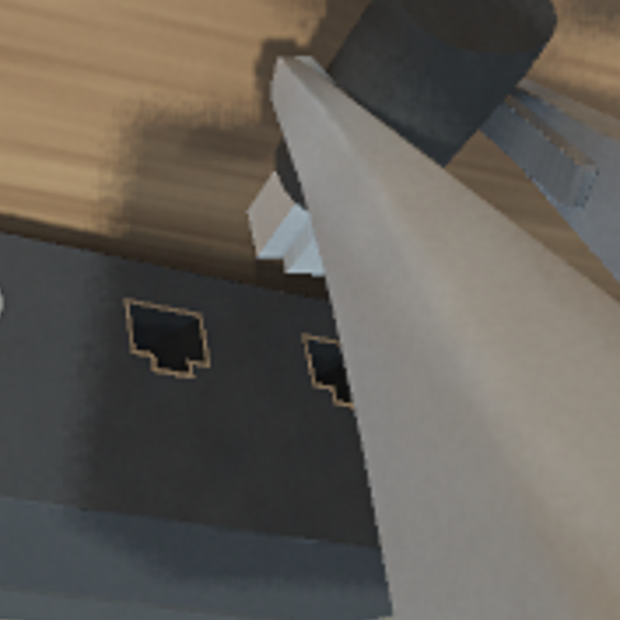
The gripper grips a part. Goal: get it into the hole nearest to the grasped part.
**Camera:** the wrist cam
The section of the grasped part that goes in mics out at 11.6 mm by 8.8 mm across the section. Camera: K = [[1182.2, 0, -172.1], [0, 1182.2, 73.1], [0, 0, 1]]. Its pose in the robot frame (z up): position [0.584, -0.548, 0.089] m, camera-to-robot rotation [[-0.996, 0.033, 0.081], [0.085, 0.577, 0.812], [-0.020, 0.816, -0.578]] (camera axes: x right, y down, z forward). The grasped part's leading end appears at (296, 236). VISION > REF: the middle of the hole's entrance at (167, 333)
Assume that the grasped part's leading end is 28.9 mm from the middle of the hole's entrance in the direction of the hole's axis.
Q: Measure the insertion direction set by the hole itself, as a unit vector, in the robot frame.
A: [0.44, 0.90, 0.00]
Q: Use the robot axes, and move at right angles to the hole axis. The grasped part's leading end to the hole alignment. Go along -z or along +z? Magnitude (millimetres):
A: +z, 2.2 mm
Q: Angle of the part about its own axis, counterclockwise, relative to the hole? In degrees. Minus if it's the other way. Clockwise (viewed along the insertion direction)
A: 0
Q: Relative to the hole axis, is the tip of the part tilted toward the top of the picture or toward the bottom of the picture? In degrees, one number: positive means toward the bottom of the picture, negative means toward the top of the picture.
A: 11
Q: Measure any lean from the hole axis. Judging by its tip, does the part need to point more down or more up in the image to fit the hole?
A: up
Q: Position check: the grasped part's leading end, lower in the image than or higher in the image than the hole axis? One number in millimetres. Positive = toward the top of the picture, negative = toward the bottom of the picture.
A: 1.7
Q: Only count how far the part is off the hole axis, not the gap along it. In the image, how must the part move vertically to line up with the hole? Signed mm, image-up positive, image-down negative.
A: -1.7 mm
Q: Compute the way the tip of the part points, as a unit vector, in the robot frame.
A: [0.13, 0.99, 0.01]
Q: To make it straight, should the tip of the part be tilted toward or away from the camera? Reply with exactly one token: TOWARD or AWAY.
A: TOWARD
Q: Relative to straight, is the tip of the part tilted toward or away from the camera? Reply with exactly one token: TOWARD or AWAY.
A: AWAY
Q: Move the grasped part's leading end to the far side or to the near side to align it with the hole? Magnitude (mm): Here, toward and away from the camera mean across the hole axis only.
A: near side, 1.4 mm
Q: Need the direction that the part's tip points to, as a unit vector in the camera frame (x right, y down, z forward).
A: [-0.04, 0.59, 0.81]
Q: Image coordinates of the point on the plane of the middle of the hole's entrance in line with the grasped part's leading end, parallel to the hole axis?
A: (166, 319)
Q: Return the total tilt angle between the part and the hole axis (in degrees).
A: 19°
